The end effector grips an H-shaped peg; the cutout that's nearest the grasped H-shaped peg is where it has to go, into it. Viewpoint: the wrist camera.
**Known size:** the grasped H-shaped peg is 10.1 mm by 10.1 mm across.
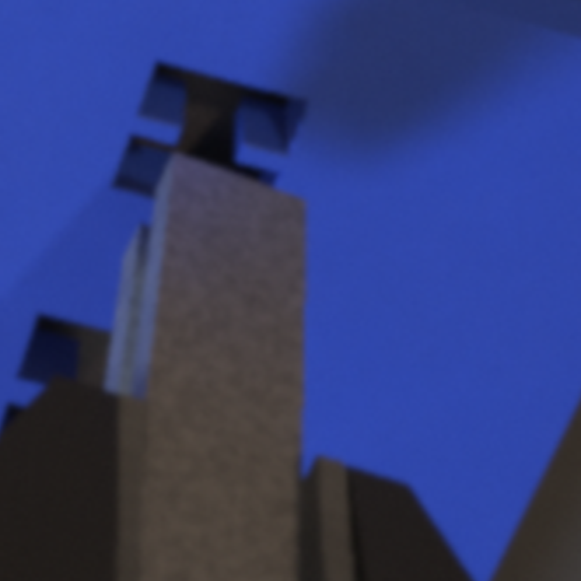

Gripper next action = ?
Swing the H-shaped peg's tail end 2° right, pivoting on its tip. Twist it 4° counterclockwise, as seen from its tail end. Shift the H-shaped peg 2.4 mm towards the camera. Then push it straight in.
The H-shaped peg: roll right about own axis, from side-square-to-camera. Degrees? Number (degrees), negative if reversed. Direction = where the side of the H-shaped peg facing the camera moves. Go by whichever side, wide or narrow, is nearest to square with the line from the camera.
+18
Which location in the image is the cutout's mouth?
(209, 145)
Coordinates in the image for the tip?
(214, 229)
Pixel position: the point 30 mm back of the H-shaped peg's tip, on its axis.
(187, 556)
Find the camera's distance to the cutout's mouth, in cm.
15.1 cm
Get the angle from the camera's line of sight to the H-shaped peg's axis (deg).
38°
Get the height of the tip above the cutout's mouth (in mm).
6.9 mm
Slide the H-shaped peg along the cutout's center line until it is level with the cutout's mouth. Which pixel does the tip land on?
(215, 171)
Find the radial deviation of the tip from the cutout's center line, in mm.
2.4 mm
